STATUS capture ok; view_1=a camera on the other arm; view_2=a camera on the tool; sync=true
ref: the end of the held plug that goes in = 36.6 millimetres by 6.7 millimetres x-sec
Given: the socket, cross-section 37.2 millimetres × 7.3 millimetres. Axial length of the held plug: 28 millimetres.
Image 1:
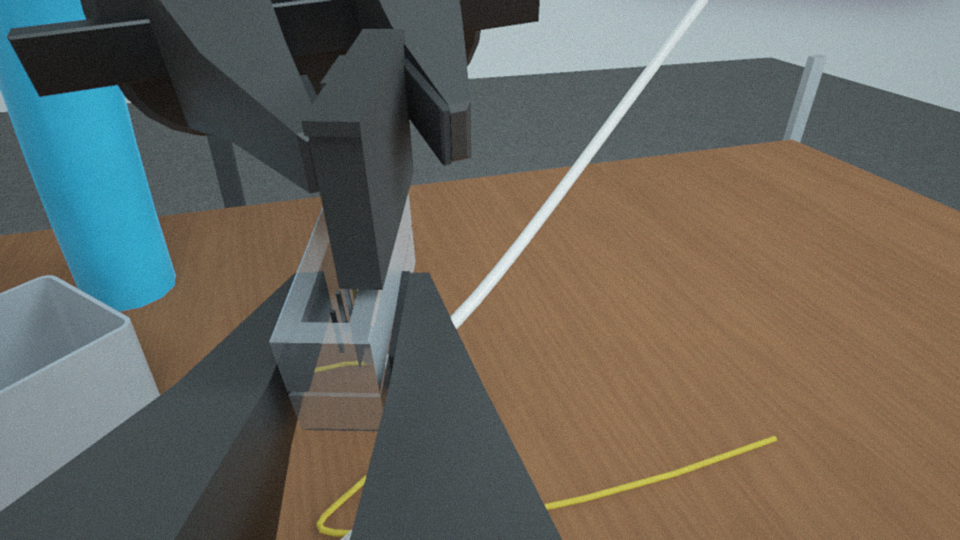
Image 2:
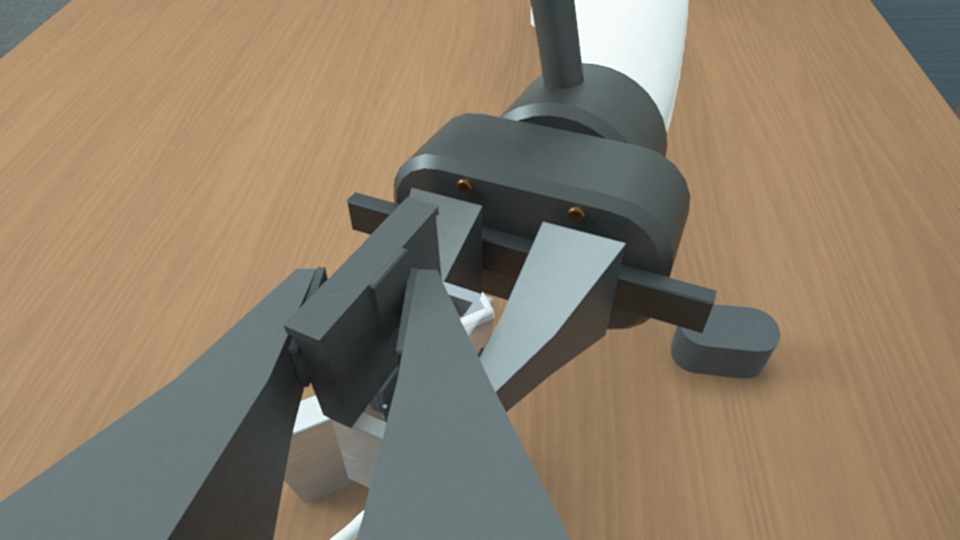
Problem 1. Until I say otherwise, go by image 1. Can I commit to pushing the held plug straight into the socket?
Not yet. Tilt the held plug's rear end 3 degrees to the near side, pivoting on its leading end. Move the held plug 6.2 mm left and 3.0 mm to the near side. Then slide it straight in.

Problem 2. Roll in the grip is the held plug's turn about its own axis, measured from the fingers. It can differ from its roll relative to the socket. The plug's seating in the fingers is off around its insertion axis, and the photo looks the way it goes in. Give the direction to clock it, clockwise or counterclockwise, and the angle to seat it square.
counterclockwise, 26°

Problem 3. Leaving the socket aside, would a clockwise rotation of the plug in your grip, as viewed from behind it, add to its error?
Yes
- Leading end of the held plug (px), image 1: [381, 223]
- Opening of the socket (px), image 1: [349, 244]
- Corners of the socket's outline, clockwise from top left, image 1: [349, 184], [385, 185], [349, 323], [300, 322]
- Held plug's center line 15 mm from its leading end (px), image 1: [371, 146]
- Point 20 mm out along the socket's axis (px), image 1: [328, 140]
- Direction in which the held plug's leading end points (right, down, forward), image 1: [0.00, 0.78, 0.62]
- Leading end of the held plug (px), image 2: [388, 354]
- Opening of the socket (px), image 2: [420, 351]
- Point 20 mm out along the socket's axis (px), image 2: [413, 283]
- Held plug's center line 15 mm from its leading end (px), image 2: [379, 307]
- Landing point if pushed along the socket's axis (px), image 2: [389, 358]
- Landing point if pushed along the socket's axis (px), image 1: [382, 228]

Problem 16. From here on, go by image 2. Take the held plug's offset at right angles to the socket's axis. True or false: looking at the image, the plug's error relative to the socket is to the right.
False
